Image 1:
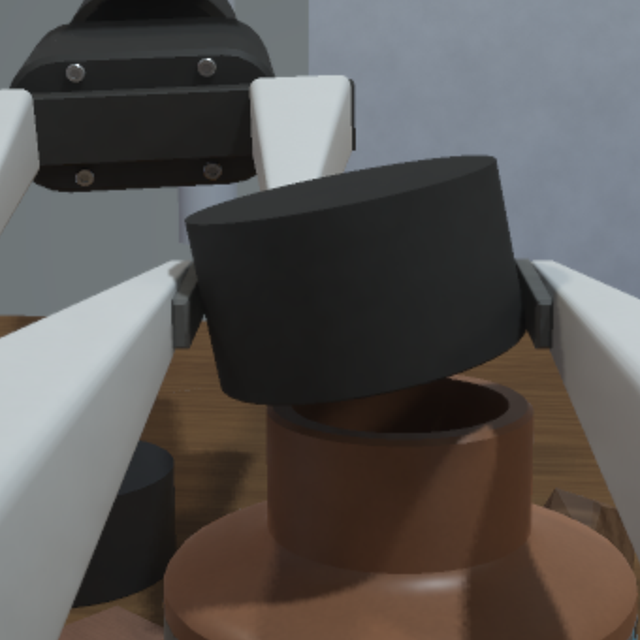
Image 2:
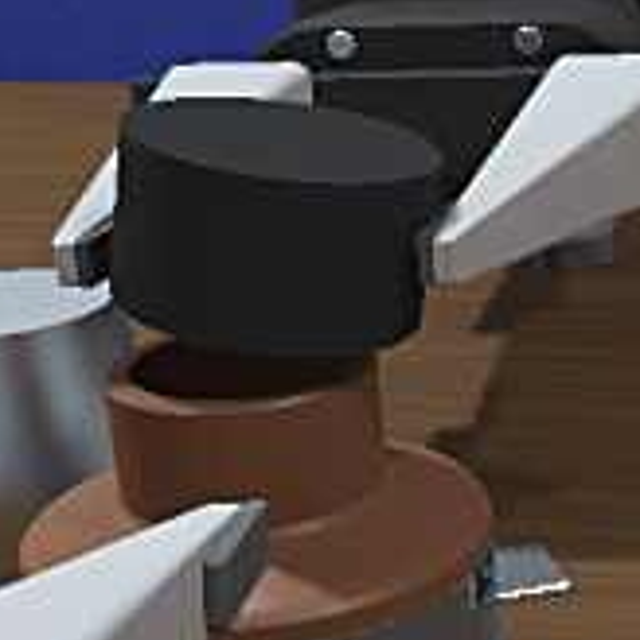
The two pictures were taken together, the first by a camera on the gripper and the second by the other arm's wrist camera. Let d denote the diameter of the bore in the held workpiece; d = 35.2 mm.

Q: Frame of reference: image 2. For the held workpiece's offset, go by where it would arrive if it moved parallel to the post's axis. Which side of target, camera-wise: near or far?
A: Far.
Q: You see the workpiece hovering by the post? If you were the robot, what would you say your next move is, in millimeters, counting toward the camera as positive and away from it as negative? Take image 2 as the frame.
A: +1.8 mm
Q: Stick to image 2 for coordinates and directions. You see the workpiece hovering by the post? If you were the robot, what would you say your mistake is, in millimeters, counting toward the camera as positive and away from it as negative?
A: -1.8 mm
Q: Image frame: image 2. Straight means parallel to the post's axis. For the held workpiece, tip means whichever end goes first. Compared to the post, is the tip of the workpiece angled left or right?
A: Left.
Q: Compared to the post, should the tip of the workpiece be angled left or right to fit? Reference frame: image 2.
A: Right.
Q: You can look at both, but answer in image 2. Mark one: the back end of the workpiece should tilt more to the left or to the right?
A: left
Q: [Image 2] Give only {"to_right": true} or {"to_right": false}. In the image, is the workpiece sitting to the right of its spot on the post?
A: {"to_right": true}
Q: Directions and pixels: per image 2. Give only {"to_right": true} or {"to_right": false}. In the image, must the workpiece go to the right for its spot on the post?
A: {"to_right": false}
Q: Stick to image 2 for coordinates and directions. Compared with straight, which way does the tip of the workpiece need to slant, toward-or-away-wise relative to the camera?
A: Toward the camera
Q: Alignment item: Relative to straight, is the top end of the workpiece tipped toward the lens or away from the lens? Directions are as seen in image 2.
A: The top end is tipped 3° toward the lens.
